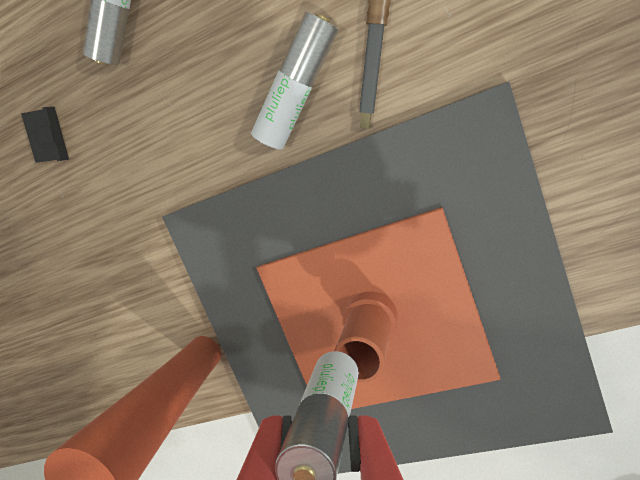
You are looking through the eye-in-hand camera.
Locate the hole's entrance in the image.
x=358, y=360
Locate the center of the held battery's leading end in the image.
x=336, y=371
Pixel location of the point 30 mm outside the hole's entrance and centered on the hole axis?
x=341, y=414
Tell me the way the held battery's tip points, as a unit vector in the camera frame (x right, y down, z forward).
[0.18, -0.20, 0.96]
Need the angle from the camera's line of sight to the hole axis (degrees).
32
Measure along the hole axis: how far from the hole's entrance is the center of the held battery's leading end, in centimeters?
1.1 cm
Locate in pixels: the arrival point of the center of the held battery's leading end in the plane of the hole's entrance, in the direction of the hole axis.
x=343, y=353
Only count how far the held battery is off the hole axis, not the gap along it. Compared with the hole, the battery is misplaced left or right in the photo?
Left
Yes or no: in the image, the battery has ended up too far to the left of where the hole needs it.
Yes
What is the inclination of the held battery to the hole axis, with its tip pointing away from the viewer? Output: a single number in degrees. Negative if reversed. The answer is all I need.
6
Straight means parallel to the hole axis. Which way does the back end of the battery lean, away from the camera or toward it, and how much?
Toward the camera, 6 degrees.
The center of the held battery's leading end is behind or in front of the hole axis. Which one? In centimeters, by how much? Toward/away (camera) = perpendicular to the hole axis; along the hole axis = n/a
0.0 cm
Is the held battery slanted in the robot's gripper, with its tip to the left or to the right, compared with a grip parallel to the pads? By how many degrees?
10° right
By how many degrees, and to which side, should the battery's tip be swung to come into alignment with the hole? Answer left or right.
2 degrees, right
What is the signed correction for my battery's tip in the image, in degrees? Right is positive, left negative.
2°
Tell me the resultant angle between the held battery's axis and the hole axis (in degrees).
6
